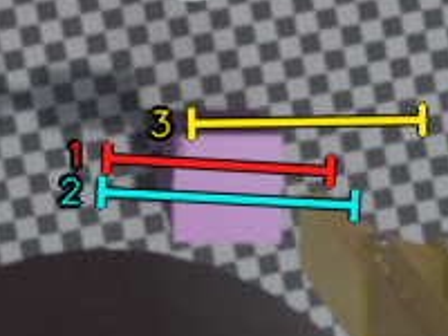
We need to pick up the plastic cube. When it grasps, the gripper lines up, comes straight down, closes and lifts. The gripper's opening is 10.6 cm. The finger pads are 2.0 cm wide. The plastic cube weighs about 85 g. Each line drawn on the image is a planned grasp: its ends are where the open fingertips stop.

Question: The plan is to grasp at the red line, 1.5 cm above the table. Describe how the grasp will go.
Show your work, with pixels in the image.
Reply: Open fingertips: (107, 158) and (330, 171)
Way in: clear.
The fingers overlap it by 3.1 cm from their tips.
Width at the pads: 4.6 cm
Once gripped, the pads press on it head-on.
Weight: about 85 g
Center of mass: (217, 170), 0.1 cm horizontally from the middle of where it's gripped
The pads can hold that.
Answer: It's held firmly, and lifts cleanly.
